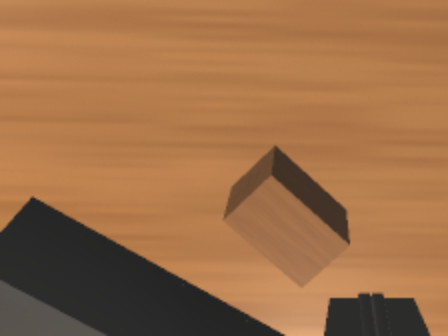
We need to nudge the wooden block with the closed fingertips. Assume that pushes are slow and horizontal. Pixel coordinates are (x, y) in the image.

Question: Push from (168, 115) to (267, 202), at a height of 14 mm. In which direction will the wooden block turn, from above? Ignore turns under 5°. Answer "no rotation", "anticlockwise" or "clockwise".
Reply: no rotation
